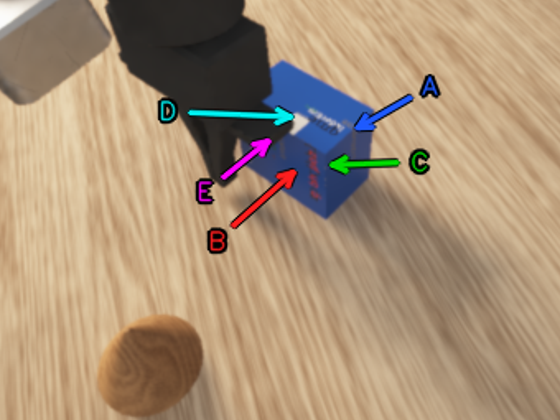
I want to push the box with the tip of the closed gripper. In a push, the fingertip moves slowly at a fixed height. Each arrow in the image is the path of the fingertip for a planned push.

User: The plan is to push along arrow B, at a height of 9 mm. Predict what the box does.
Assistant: It slides along with almost no turn.
